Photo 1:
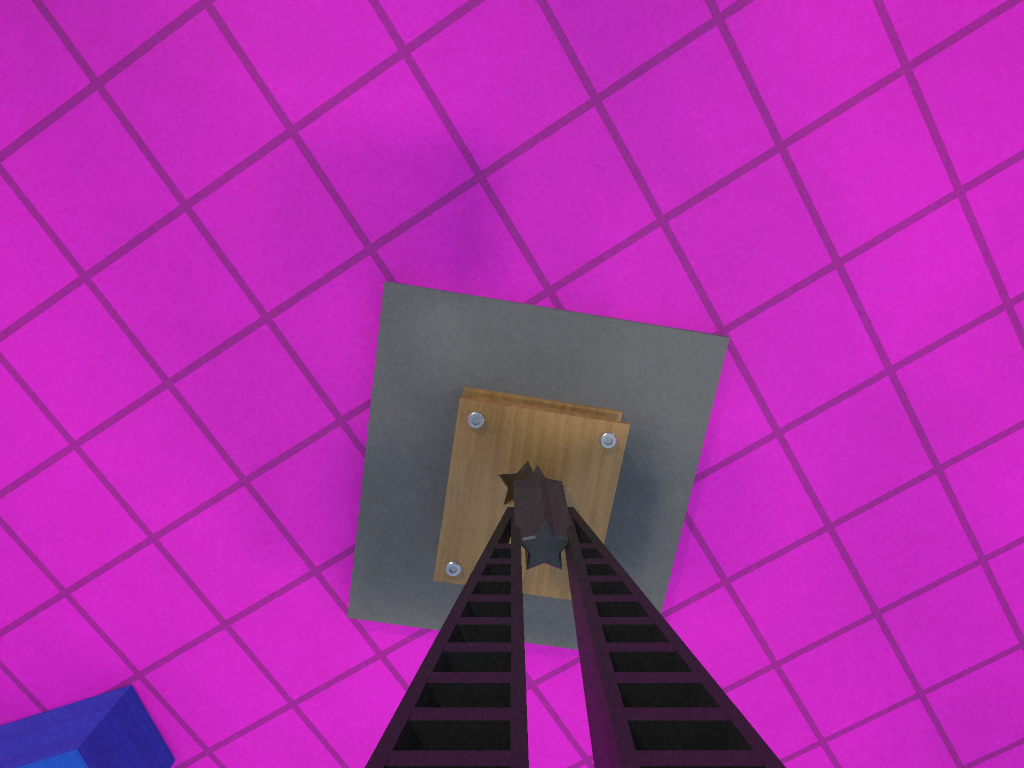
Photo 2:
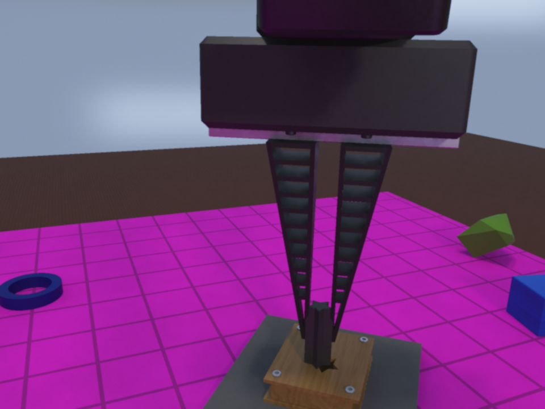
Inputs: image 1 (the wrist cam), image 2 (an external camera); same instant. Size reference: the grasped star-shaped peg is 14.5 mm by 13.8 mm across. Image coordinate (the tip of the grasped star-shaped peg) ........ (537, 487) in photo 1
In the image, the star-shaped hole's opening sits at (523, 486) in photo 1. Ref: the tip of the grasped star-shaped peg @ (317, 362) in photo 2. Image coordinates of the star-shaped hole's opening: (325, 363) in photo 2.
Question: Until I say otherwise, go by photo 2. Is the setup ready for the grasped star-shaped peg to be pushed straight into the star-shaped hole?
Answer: No. Twist the grasped star-shaped peg 9 degrees clockwise, as seen from its rear end. Shift the grasped star-shaped peg 0.4 cm to the right. Then push it straight in.
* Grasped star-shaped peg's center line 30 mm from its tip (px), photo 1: (543, 539)
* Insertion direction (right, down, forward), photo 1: [0.00, -0.24, 0.97]
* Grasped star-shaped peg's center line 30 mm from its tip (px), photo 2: (319, 312)
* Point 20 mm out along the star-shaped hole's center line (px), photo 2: (326, 331)
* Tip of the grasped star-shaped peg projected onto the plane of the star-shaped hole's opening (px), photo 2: (317, 362)
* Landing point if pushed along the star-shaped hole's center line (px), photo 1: (537, 487)
